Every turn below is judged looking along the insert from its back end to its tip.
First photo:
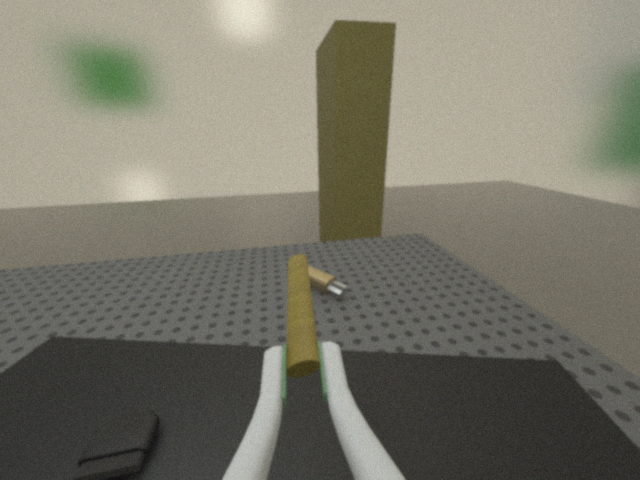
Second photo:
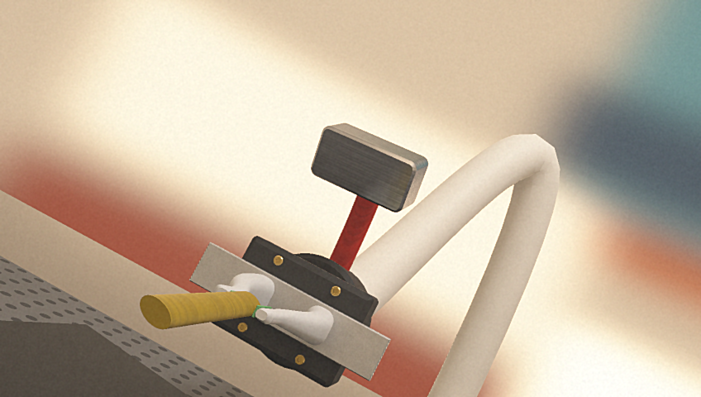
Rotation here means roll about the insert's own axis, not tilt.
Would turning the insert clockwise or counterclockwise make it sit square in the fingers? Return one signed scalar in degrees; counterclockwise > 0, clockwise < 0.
-18

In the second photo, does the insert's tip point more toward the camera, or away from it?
toward
